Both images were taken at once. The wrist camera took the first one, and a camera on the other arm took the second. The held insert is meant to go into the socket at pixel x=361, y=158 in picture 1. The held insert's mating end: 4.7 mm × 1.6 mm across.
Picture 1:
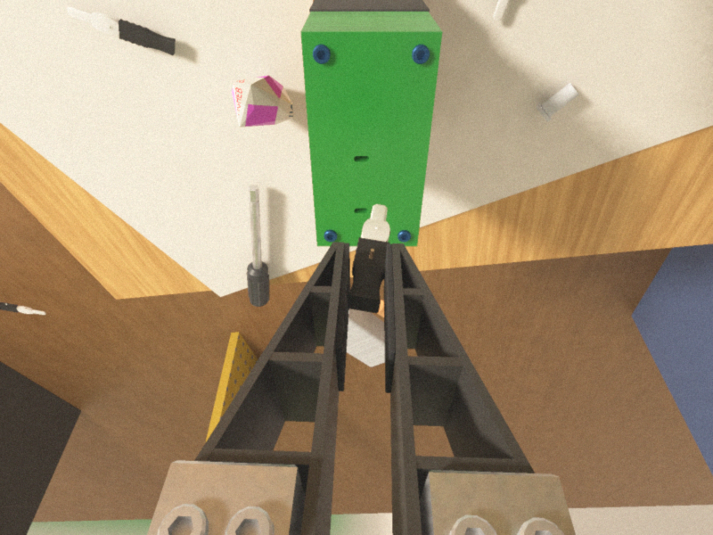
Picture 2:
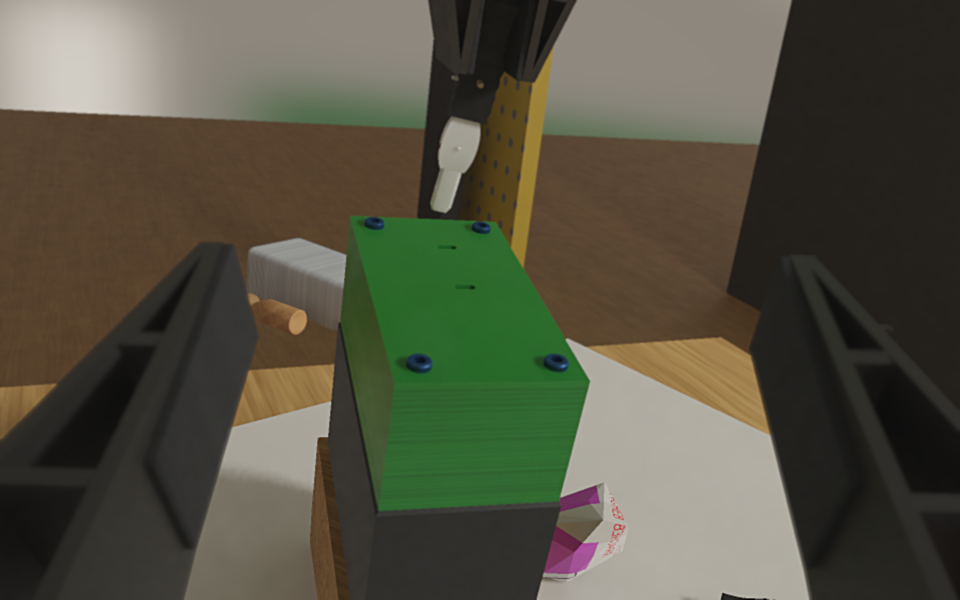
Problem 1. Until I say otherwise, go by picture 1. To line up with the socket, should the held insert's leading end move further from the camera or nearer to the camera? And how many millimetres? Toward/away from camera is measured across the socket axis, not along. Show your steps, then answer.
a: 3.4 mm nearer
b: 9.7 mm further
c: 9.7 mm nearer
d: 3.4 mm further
Picture 1: tip at (380, 206), socket at (361, 158)
Picture 2: tip at (439, 210), socket at (464, 286)
Let g be the gap along the axis, d the offset away from picture 1's camera, and s the offset to the right in picture 1
s ≈ 5.4 mm
In picture 1 it looks 14.7 mm out along the axis: 0.43 g + 0.9 d - 0.04 s = 14.7
In picture 2 it looks 16.1 mm out along the axis: 0.89 g + 0.43 d - 0.16 s = 16.1
Solving: g = 14.4 mm, d = 9.7 mm
Answer: c
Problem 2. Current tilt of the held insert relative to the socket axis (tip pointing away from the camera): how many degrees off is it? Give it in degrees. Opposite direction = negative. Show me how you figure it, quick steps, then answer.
If it were straight, the held insert would be seen about 32° from end-on
It's seen about 28° from end-on
Its tail end leans 32 - 28 = 4° nearer to the camera, so its tip points further from the camera
Answer: 4
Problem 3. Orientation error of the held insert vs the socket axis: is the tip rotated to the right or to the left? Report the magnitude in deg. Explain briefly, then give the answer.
Tip at (380, 206)
30 mm back along its center line: (370, 260)
If it were straight, that would be at (384, 267)
The difference has a component of 13.7 px to the left
At about 3.82 px/mm, that's 13.7 / 3.82 = 3.6 mm
Its tail end leans asin(3.6 / 30) = 7° that way, so its tip points to the right
Answer: right, 7 degrees
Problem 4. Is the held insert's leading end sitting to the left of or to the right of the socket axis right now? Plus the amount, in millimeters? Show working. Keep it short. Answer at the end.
Tip at (380, 206), socket at (361, 158)
Gap along the axis ≈ 14.5 mm
Pushed straight in, it lands at (378, 184)
Its miss has a component of 16.1 px to the right
Scale that way ≈ 2.96 px/mm
Offset = 16.1 / 2.96 = 5.4 mm
Answer: right, 5.4 mm
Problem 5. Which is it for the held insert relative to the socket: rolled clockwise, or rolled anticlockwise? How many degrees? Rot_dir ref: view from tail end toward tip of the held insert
clockwise, 6 degrees
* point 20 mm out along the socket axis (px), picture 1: (361, 189)
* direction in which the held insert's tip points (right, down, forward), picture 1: [0.13, -0.59, 0.80]
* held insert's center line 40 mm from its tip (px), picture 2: (491, 37)
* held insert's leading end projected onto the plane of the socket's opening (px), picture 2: (430, 267)
